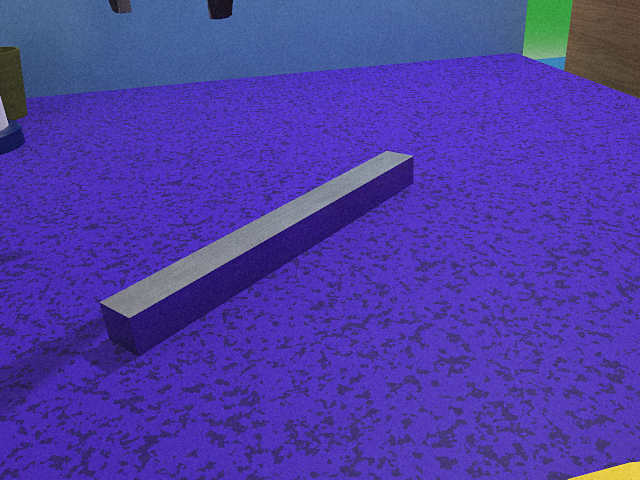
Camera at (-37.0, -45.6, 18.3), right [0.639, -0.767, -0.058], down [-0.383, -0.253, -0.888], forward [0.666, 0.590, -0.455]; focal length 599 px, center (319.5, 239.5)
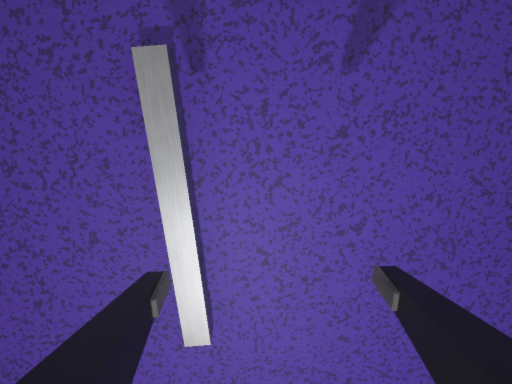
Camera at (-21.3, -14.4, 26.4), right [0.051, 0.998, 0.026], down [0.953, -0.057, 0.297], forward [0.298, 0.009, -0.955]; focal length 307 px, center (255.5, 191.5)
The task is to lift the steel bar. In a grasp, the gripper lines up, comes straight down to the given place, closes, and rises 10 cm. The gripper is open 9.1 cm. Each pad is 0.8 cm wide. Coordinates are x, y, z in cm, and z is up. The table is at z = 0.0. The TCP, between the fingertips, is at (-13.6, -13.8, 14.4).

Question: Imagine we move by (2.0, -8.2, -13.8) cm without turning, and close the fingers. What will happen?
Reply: It's held firmly, and lifts cleanly.

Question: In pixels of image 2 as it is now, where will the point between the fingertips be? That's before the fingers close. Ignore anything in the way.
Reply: (169, 215)

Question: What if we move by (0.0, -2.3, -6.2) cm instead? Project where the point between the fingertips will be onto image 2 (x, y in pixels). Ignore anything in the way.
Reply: (229, 223)

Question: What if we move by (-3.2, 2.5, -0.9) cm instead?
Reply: (323, 199)

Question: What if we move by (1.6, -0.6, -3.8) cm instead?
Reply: (257, 263)

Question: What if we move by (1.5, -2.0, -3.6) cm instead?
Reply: (233, 264)

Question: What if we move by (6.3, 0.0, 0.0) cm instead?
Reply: (276, 383)

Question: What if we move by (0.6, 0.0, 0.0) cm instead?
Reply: (272, 287)

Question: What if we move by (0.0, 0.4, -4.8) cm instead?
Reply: (271, 230)
